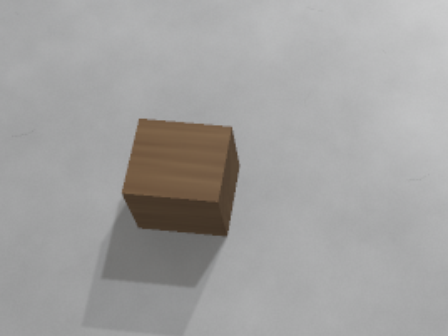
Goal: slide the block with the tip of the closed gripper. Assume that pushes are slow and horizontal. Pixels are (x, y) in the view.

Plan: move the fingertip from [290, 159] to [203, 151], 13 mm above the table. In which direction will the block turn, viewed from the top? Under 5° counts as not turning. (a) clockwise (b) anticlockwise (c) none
b

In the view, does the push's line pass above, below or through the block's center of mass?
Above it

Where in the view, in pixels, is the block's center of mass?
[184, 178]
